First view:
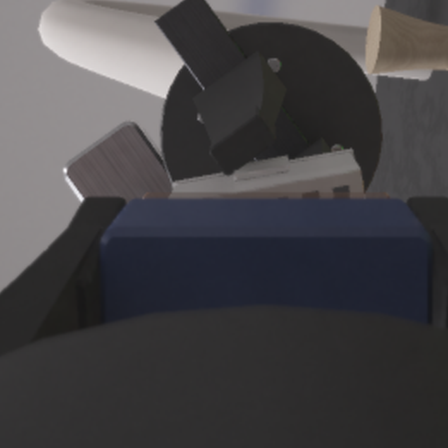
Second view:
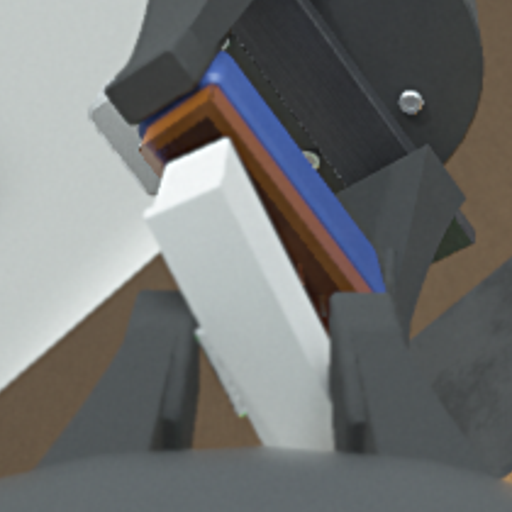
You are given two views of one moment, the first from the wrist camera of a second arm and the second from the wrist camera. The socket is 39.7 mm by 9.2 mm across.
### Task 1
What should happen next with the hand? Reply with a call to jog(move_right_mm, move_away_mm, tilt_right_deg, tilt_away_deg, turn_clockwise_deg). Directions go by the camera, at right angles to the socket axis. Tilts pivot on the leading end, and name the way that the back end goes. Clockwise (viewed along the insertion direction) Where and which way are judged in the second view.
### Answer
jog(0.1, -0.1, 0, 0, -10)
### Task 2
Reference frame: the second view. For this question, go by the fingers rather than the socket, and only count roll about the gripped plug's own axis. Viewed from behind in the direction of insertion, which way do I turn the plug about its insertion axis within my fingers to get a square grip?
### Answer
Clockwise
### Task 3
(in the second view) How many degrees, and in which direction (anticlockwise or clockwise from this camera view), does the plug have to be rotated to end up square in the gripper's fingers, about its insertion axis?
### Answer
26°, clockwise
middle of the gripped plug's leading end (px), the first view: x=266, y=208
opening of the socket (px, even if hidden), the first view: x=266, y=228
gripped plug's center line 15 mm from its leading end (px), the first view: x=266, y=187
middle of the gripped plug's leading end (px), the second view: x=263, y=280
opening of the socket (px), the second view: x=264, y=241
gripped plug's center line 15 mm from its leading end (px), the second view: x=262, y=345
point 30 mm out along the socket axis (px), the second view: x=262, y=366
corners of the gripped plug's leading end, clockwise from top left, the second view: x=167, y=164, x=227, y=137, x=354, y=389, x=296, y=413
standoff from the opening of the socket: 10.9 mm
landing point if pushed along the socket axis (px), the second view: x=263, y=242
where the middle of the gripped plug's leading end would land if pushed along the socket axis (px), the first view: x=266, y=227
